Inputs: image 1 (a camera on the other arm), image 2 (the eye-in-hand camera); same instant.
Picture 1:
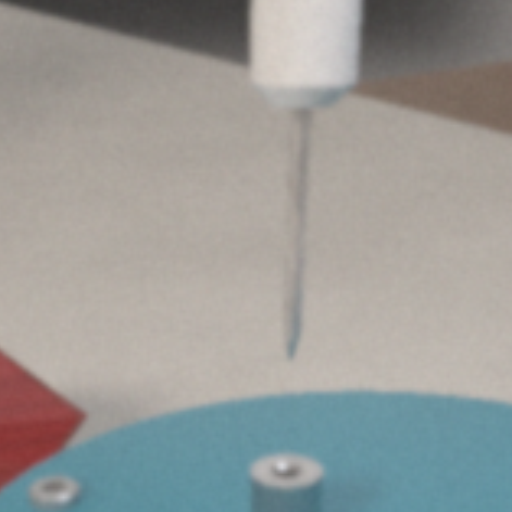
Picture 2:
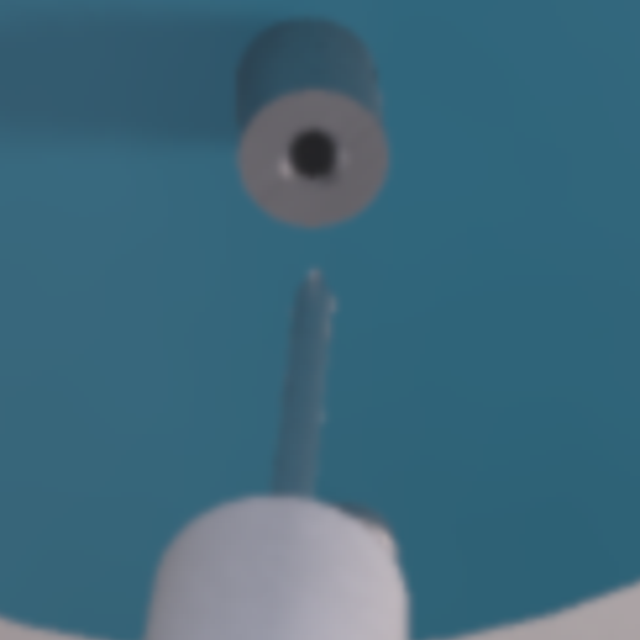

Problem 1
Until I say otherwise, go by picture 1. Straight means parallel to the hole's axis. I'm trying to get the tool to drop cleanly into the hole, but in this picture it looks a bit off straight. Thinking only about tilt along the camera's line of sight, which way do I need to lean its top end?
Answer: Toward the camera
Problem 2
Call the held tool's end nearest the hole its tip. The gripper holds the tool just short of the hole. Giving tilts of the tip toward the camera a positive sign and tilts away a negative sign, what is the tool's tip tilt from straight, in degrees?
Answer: +6°
